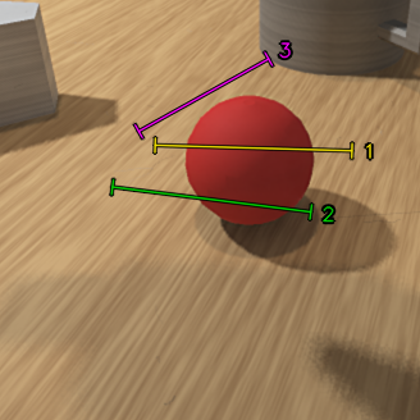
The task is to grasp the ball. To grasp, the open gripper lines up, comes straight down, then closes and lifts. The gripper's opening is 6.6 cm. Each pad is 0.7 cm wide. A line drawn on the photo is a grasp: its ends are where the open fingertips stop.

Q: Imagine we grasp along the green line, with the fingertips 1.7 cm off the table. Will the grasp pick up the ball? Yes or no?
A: No
